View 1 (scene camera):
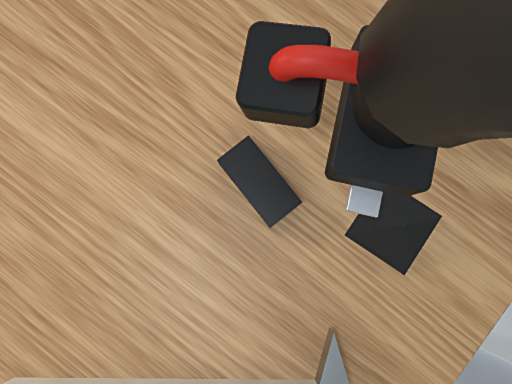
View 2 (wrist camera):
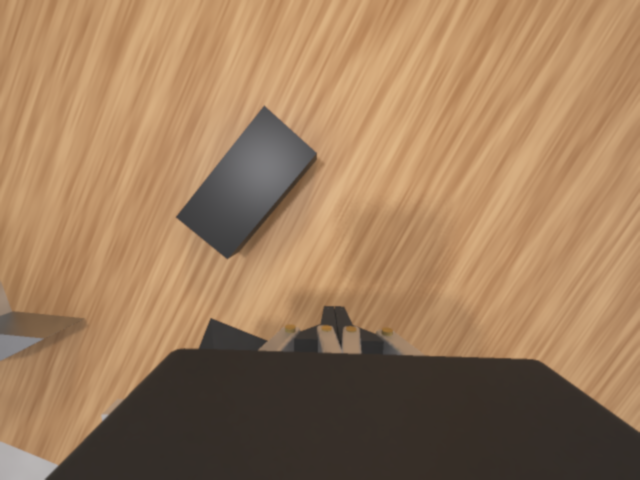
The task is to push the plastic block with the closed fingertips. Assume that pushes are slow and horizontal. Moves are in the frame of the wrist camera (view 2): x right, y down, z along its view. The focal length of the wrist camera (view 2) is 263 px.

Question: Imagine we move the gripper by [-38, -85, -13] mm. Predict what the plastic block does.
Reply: It slides, and turns counterclockwise by about 40° (seen from above).
